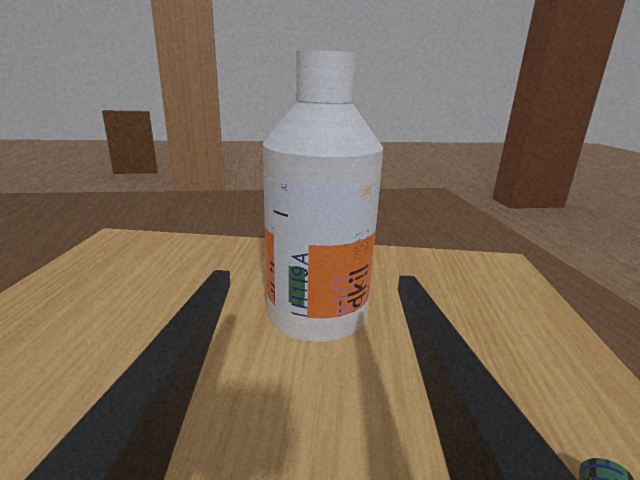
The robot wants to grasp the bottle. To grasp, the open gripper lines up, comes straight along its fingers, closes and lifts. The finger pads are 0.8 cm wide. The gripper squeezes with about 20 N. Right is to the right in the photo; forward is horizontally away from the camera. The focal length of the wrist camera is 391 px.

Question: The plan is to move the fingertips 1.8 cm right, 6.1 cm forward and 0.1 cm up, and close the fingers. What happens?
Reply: A finger hits the bottle on the way in.

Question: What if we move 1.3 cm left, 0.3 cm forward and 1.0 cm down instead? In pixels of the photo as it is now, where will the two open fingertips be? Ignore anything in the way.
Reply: (202, 294) and (363, 299)

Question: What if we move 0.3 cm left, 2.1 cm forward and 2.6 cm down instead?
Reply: (237, 304) and (378, 308)

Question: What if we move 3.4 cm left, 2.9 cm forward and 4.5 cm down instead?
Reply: (180, 324) and (312, 328)

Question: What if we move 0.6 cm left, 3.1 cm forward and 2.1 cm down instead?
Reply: (233, 283) and (369, 287)
